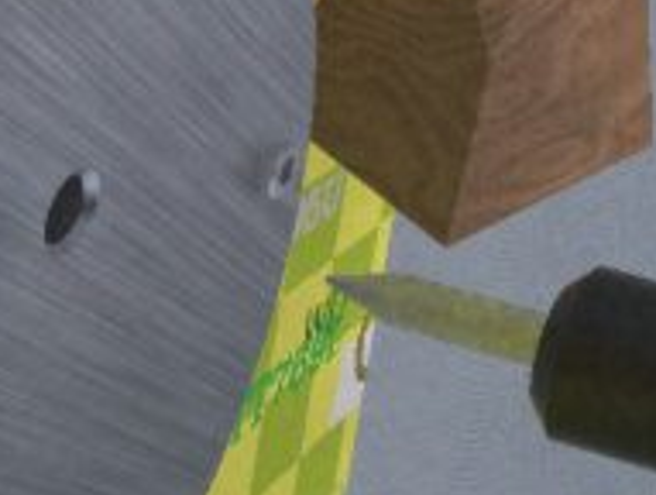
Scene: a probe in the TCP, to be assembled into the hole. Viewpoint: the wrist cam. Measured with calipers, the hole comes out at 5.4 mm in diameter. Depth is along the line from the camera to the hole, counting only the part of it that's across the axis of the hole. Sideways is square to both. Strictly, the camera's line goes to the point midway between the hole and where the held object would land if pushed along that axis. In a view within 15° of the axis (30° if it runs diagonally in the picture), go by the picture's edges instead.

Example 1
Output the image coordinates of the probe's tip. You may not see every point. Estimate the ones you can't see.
(326, 278)
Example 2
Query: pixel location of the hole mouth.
(72, 211)
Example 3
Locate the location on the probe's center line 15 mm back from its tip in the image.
(512, 332)
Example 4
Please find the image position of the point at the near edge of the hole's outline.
(55, 206)
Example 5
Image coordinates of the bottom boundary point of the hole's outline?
(58, 246)
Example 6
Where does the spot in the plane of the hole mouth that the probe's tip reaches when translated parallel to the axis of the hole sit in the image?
(78, 207)
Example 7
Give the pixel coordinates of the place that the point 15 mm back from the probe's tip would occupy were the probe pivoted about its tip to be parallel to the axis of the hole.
(512, 331)
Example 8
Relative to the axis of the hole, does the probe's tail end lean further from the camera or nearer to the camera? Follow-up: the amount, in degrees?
0°
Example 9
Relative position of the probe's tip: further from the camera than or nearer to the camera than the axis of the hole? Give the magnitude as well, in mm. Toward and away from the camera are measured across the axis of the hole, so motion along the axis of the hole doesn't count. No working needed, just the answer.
0.6 mm further
